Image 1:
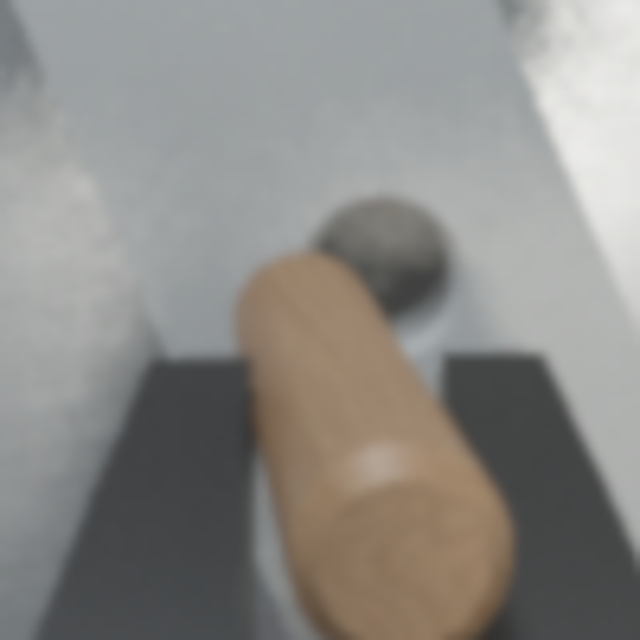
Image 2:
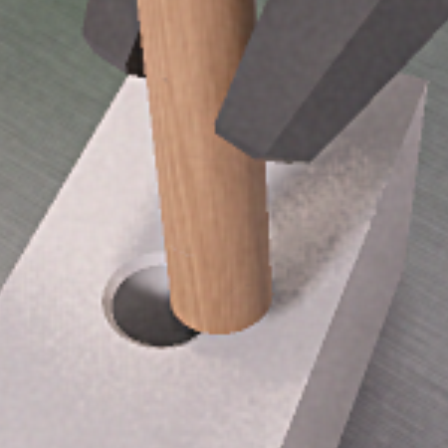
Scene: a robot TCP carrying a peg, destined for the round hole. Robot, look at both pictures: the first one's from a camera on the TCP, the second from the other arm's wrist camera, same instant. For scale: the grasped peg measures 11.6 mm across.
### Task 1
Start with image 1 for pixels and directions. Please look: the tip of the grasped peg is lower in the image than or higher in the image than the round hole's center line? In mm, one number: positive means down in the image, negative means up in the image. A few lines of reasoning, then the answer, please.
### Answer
Tip at [301, 318], round hole at [382, 279]
Gap along the axis ≈ 2.4 mm
Pushed straight in, it lands at [301, 313]
Its miss has a component of 33.8 px down in the image
Scale that way ≈ 11.69 px/mm
Offset = 33.8 / 11.69 = 2.9 mm
Answer: 2.9
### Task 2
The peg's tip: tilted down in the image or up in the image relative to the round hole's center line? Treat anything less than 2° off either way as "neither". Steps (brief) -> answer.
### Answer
Tip at [301, 318]
50 mm back along its center line: [381, 509]
If it were straight, that would be at [281, 486]
The difference has a component of 24.2 px down in the image
At about 18.04 px/mm, that's 24.2 / 18.04 = 1.3 mm
Its back end leans asin(1.3 / 50) = 1° that way, so its tip points up in the image
Answer: neither
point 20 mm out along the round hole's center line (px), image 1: [389, 323]
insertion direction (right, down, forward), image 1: [0.01, -0.04, 1.00]
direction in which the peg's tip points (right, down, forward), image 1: [-0.10, -0.06, 0.99]
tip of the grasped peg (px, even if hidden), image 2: [222, 304]
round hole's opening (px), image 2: [162, 299]
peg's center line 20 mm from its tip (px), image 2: [211, 175]
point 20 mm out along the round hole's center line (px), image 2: [158, 184]
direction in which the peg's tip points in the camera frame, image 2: [0.06, 0.78, 0.62]
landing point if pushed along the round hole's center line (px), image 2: [222, 317]
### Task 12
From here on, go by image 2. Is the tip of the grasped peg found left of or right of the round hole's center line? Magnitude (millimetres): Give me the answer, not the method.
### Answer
right, 6.9 mm
